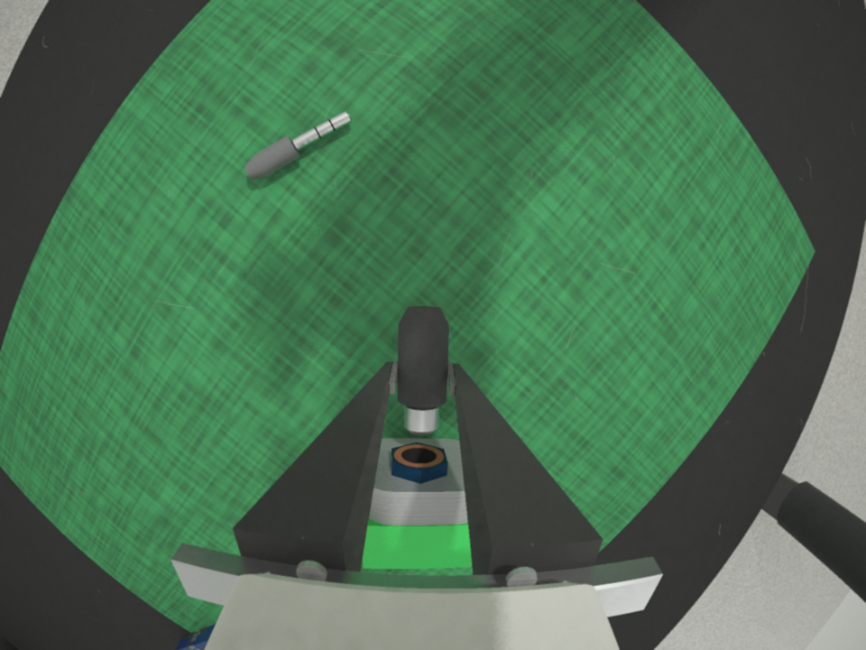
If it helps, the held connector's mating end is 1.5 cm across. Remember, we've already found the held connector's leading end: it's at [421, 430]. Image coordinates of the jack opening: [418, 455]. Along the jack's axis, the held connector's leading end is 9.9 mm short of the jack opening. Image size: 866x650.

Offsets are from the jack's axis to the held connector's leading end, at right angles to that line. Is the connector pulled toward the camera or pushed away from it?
pushed

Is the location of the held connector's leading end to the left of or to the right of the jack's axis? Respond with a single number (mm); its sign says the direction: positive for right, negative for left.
0

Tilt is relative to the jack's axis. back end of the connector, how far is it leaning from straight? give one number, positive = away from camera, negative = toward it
+2°

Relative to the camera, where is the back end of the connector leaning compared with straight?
Away from the camera

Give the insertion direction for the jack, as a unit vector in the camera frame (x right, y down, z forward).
[-0.05, 0.99, 0.16]

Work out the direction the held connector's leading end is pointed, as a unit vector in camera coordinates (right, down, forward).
[-0.02, 0.99, 0.12]

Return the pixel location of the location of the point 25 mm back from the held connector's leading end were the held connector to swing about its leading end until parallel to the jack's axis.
[424, 375]

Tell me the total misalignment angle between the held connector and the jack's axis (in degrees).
2
